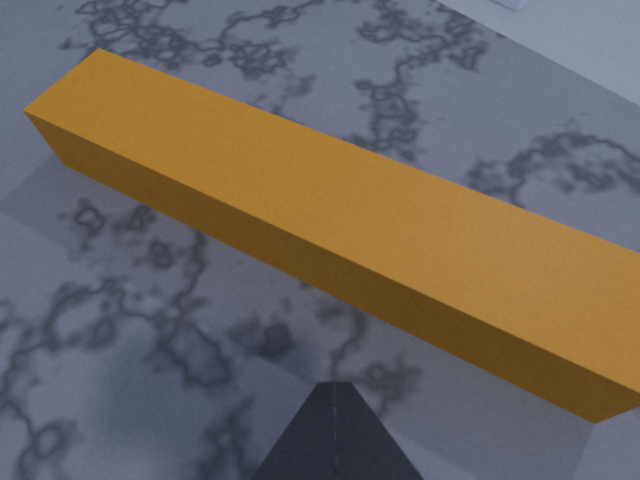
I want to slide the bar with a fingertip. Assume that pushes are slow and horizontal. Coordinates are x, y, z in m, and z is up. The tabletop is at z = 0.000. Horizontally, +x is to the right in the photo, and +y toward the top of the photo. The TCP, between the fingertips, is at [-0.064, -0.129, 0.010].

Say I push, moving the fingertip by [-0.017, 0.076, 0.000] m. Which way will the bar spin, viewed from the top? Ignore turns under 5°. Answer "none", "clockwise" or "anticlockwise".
none
